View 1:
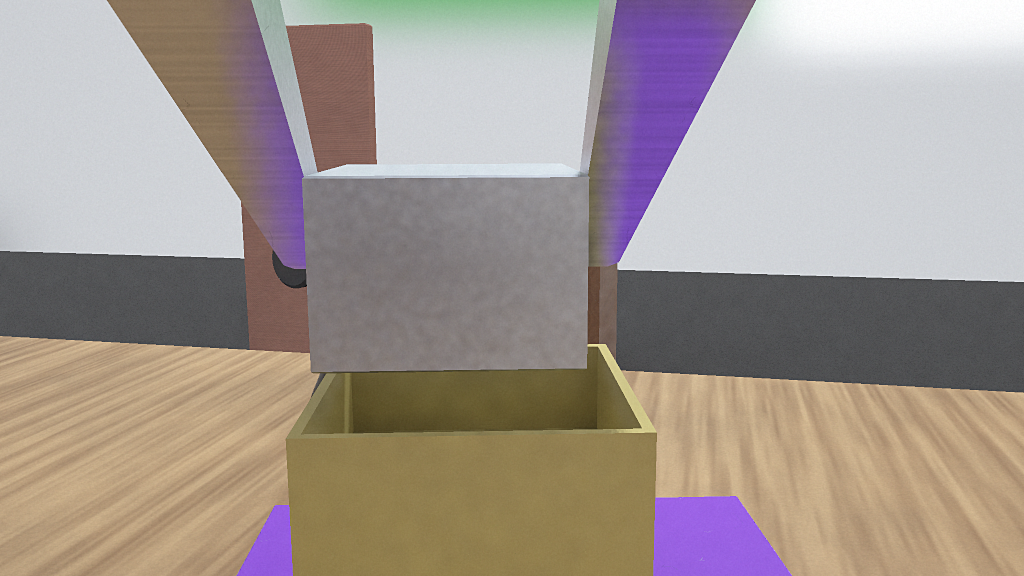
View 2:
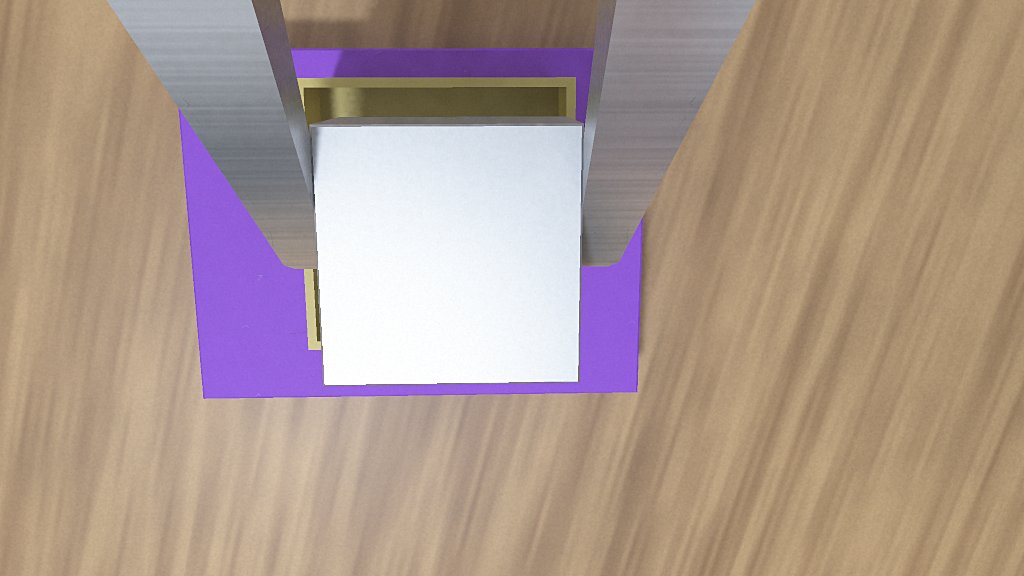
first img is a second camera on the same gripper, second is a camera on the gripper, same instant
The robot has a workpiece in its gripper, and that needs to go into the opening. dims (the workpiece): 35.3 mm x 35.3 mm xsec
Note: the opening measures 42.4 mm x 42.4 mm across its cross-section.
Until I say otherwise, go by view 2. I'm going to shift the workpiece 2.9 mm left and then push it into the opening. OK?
Yes. It's already straight, so go ahead.
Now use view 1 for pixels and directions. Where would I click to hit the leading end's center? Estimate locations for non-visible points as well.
x=453, y=339
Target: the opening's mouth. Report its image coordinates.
x=473, y=383
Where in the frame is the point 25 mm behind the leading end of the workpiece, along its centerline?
x=450, y=169
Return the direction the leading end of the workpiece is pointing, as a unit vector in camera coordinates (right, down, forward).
[0.00, 0.98, 0.18]
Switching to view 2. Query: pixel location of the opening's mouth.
x=438, y=217
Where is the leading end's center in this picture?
x=454, y=228
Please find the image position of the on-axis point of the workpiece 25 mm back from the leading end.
x=449, y=258
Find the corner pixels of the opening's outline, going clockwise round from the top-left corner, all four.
x=303, y=87, x=566, y=86, x=563, y=338, x=317, y=341
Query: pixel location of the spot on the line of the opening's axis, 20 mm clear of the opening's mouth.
x=432, y=238
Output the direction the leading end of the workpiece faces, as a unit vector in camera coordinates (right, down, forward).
[-0.04, -0.23, 0.97]
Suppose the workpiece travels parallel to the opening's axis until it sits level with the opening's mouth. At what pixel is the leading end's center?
x=455, y=222
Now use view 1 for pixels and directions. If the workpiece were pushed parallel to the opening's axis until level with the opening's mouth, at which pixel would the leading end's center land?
x=454, y=381
